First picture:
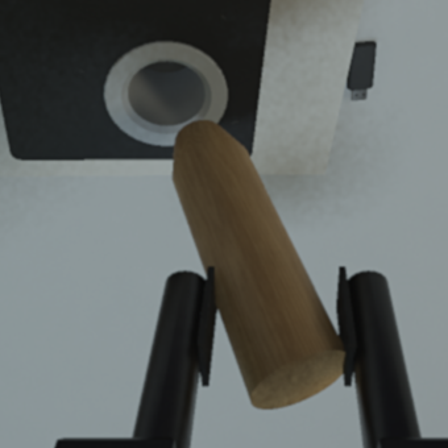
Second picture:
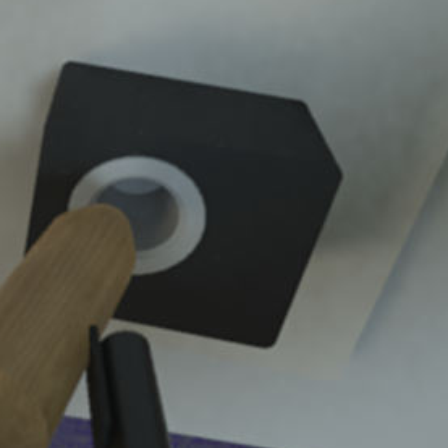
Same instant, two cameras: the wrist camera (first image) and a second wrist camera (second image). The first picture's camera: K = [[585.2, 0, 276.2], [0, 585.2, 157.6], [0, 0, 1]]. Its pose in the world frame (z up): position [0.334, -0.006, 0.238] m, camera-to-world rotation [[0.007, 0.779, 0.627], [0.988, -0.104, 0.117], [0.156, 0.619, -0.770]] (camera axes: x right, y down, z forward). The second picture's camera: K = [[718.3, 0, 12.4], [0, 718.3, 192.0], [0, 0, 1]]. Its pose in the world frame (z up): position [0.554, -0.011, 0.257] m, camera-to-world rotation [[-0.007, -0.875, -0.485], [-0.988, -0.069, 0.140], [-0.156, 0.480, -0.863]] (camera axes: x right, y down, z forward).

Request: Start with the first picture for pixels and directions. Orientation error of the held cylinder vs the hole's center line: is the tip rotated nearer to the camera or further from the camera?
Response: Nearer

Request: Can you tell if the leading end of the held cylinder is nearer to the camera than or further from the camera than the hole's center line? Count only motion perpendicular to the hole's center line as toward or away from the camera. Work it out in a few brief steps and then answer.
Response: The first picture: tip at (198, 138), hole at (167, 98)
The second picture: tip at (103, 229), hole at (135, 218)
Let g be the gap along the axis, d the offset away from the first picture's camera, and s the offset to the right in the first picture
s ≈ 9.4 mm
In the first picture it looks 13.1 mm out along the axis: 0.54 g + 0.84 d - 0.04 s = 13.1
In the second picture it looks 3.3 mm out along the axis: 0.51 g - 0.85 d - 0.1 s = 3.3
Solving: g = 16.9 mm, d = 5.2 mm
Answer: Further

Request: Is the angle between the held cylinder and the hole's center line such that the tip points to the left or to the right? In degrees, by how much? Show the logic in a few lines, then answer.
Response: Tip at (198, 138)
50 mm back along its center line: (249, 259)
If it were straight, that would be at (208, 253)
The difference has a component of 41.6 px to the right
At about 3.81 px/mm, that's 41.6 / 3.81 = 10.9 mm
Its back end leans asin(10.9 / 50) = 13° that way, so its tip points to the left
Answer: 13° left
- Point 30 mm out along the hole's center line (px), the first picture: (168, 152)
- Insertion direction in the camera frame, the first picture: [-0.16, -0.62, 0.77]
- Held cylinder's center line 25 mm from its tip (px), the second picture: (78, 269)
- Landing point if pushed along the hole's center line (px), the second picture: (106, 200)
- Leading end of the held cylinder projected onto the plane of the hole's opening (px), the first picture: (195, 109)

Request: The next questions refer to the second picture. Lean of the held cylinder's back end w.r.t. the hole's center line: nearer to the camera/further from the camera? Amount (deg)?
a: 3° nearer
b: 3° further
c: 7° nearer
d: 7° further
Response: c
